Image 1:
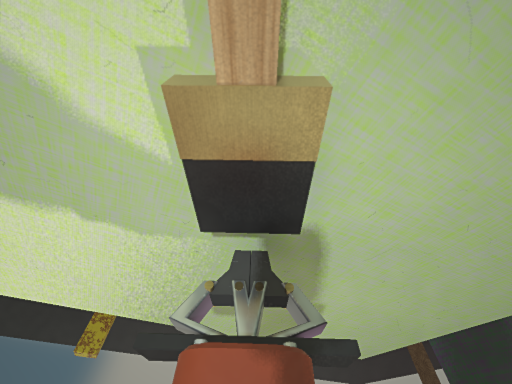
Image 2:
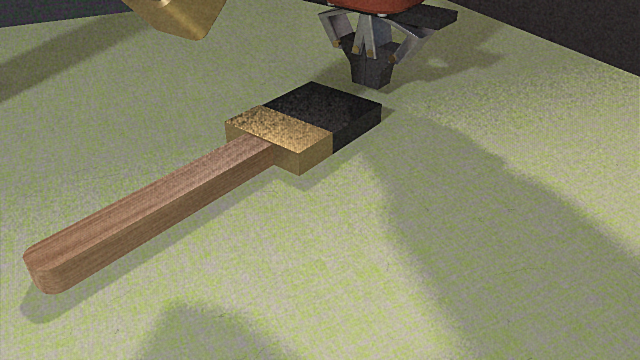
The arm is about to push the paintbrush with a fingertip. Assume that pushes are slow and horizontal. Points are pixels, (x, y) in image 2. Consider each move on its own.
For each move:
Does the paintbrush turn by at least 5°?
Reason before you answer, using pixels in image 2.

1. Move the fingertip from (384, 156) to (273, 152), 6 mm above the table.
Center of mass: (258, 149)
Looking along the push, its line passes 2 mm left of the center of mass.
That leaves almost no lever to turn it.
Answer: No

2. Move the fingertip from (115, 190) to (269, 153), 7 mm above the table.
Center of mass: (258, 149)
Looking along the push, its line passes 8 mm right of the center of mass.
Pushing on the right turns it counterclockwise.
Answer: Yes

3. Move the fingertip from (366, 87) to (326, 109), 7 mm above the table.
Center of mass: (258, 149)
The line of the push goes through the center of mass.
That leaves almost no lever to turn it.
Answer: No
